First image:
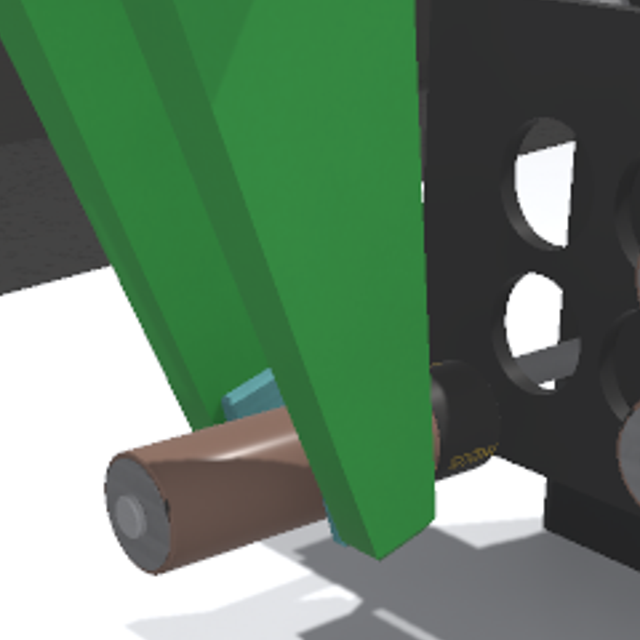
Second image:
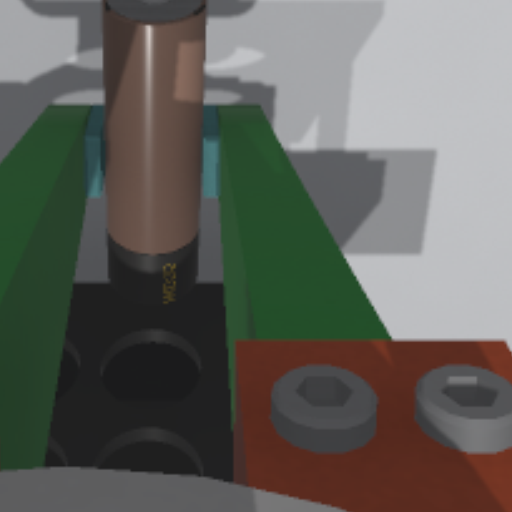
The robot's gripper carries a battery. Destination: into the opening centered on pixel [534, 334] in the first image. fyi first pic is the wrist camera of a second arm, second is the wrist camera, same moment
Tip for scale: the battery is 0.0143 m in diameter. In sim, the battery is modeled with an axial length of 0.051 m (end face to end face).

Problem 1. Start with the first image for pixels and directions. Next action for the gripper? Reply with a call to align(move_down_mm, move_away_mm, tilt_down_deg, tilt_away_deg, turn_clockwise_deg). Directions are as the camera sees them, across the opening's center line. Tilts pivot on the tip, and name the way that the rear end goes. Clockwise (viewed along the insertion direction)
align(-7.1, -3.9, 0, -1, 0)
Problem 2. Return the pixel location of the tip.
(463, 414)
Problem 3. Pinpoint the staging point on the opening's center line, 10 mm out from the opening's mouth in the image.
(479, 350)
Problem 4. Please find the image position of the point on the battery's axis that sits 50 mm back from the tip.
(136, 515)
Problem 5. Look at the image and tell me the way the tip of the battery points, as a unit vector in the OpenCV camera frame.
[0.78, -0.32, 0.54]
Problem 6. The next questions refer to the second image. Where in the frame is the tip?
(152, 273)
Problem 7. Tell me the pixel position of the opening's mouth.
(151, 367)
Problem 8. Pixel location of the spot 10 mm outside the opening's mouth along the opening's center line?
(150, 321)
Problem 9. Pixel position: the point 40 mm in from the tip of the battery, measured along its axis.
(154, 59)
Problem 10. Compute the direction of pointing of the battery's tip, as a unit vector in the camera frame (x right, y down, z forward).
[-0.02, 0.87, 0.49]
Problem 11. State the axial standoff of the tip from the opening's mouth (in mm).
12.1 mm
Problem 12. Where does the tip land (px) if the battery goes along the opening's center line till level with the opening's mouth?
(154, 328)
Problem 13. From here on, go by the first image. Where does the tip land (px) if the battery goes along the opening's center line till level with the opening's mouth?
(528, 393)
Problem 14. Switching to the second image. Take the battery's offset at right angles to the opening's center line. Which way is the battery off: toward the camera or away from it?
Away from the camera, 8.1 mm.
